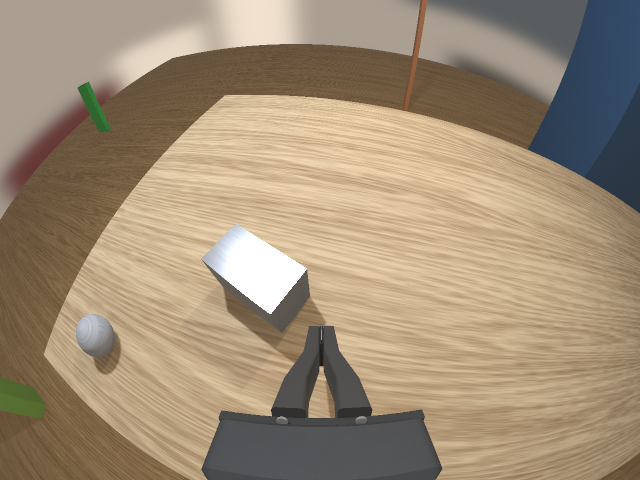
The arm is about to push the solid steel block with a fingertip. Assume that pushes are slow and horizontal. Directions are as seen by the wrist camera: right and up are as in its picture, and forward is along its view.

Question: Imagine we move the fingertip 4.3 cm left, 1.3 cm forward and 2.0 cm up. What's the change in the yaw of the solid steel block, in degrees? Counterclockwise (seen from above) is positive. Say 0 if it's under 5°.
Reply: -12

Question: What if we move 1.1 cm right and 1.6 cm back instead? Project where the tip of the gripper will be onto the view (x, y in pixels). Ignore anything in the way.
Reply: [337, 345]

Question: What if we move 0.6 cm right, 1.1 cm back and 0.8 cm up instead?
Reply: [330, 333]
